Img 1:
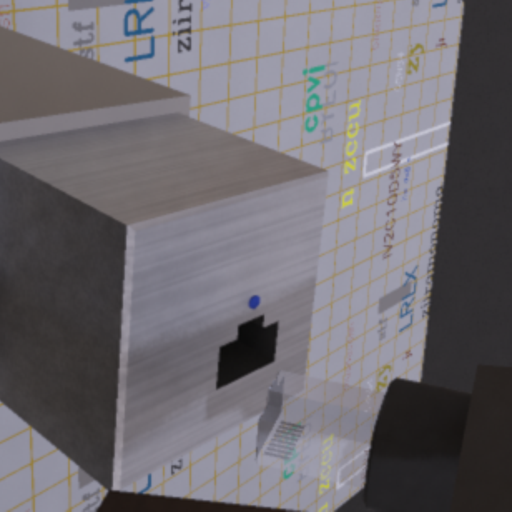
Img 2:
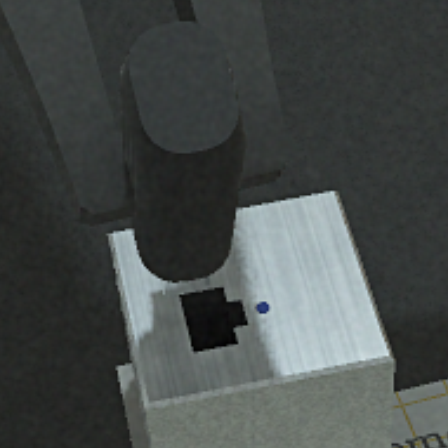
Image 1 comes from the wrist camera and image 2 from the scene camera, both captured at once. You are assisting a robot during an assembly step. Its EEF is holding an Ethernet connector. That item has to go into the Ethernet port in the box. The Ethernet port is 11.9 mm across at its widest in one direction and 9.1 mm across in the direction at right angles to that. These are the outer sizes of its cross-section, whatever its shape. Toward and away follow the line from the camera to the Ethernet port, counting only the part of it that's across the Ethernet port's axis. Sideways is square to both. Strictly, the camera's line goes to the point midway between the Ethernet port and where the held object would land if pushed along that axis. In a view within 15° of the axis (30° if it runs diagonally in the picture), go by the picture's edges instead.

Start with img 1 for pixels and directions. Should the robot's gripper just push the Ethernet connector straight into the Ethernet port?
Not yet. Tilt the Ethernet connector's back end 17.6 deg toward the bottom of the picture and 19.7 deg nearer to the camera, pivoting on its leading end. Move the Ethernet connector 5.4 mm toward the top of the picture and 1.6 mm further from the camera. Then guide it straight in.
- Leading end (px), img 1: x=270, y=415
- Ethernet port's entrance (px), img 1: x=248, y=354
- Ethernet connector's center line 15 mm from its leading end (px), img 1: x=378, y=439
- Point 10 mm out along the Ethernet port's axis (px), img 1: x=298, y=384
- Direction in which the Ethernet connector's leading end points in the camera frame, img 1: [-0.97, -0.15, 0.20]
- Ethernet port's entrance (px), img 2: x=208, y=319
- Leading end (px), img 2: x=177, y=256
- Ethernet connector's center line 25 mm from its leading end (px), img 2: x=179, y=192
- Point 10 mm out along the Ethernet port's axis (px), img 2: x=203, y=272
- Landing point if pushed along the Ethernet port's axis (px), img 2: x=183, y=300
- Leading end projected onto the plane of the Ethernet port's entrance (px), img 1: x=222, y=384
